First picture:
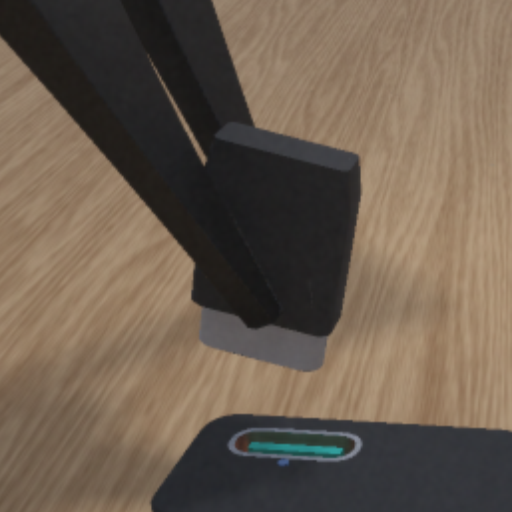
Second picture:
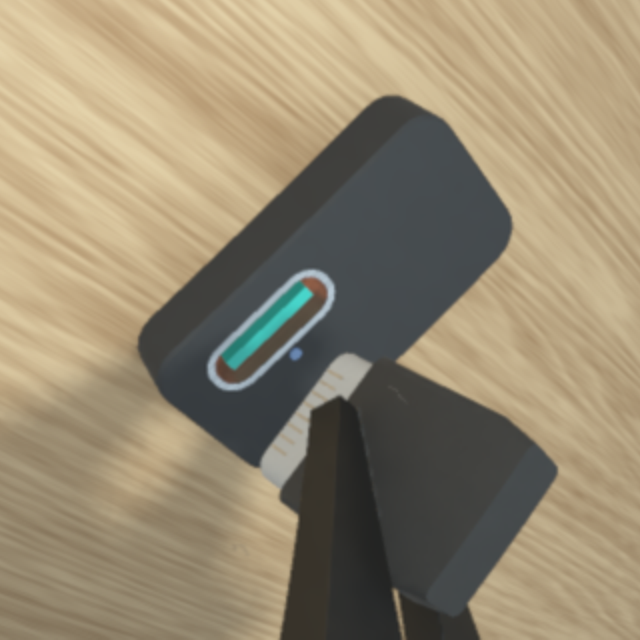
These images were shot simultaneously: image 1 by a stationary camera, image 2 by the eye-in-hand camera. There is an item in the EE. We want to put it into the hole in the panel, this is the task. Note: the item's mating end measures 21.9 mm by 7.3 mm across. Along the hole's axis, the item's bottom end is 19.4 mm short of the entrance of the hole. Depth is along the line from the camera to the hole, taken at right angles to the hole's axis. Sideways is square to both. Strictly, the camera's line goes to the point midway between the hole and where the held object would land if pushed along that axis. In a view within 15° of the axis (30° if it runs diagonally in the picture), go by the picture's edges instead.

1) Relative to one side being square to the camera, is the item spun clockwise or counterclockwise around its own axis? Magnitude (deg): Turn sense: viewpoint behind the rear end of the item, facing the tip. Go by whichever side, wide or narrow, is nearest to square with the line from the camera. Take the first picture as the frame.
13° clockwise
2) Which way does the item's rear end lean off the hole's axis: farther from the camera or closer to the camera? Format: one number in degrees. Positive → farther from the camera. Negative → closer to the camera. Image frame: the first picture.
-5
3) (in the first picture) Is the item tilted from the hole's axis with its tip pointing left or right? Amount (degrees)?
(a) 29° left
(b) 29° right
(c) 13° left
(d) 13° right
c
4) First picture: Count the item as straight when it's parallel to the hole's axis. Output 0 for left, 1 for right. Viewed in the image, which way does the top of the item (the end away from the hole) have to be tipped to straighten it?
0
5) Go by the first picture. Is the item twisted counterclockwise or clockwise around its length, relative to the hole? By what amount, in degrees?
1° counterclockwise
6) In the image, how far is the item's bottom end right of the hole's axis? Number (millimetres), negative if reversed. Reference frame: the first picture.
-3.7
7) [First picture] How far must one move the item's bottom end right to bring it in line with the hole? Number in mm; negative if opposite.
3.7
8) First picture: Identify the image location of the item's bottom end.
(261, 350)
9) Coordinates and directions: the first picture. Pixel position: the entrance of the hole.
(294, 444)
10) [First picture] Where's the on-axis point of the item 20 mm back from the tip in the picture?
(275, 245)
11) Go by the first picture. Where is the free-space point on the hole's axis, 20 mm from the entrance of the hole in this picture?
(282, 344)
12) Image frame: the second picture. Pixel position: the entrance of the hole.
(271, 331)
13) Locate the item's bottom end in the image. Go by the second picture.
(312, 418)
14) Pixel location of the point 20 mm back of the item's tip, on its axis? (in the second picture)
(402, 475)
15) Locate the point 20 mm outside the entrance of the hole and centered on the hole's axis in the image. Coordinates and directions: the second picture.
(327, 399)
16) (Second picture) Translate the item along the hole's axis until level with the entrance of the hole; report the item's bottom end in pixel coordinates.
(260, 350)
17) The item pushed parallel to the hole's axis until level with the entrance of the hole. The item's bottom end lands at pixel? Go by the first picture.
(274, 446)
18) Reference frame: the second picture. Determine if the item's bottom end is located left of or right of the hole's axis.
left
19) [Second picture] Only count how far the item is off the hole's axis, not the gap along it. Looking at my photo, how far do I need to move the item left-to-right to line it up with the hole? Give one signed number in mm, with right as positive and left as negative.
+3.3 mm
